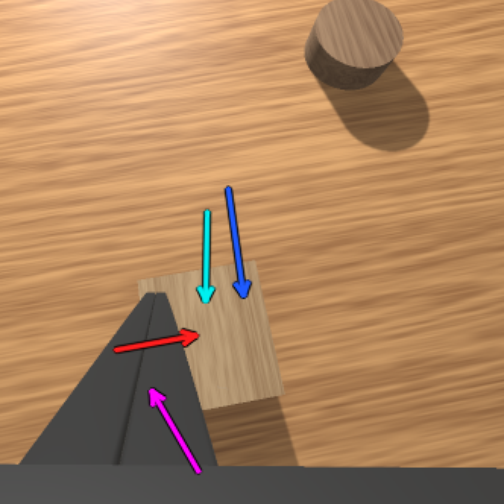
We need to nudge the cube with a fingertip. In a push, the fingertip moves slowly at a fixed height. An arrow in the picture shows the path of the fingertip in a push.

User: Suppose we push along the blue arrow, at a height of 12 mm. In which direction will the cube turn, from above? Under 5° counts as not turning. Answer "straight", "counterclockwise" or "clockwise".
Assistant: clockwise

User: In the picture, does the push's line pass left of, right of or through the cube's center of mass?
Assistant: Right of it

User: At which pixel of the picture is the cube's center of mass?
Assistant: (204, 332)

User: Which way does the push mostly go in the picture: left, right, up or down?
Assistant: down

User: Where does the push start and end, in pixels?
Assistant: From (228, 188) to (243, 295)
